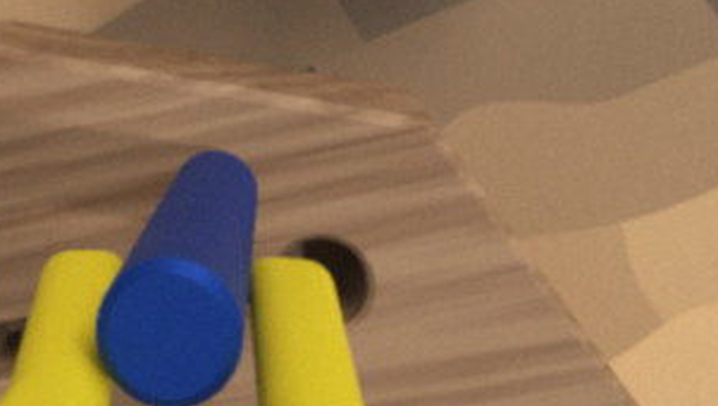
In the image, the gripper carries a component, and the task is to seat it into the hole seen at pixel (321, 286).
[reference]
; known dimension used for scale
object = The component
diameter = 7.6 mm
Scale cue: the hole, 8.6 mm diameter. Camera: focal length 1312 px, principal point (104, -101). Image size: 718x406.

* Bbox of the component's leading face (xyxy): [181, 157, 250, 227]
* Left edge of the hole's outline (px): (273, 290)
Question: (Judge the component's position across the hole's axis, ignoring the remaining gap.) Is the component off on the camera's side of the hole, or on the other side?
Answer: the camera's side
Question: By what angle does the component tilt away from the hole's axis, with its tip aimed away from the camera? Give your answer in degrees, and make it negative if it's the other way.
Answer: 8
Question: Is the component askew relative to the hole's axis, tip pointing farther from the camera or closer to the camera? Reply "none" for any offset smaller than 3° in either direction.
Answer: Farther
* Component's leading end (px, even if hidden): (215, 192)
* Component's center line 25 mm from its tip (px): (199, 240)
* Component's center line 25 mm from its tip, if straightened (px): (213, 287)
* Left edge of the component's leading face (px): (181, 194)
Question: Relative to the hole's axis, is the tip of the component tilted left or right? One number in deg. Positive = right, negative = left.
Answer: 1
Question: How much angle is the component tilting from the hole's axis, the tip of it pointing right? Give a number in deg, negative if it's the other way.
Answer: 1
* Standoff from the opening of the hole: 1.0 mm
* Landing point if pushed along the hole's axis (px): (215, 189)
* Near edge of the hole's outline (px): (316, 240)
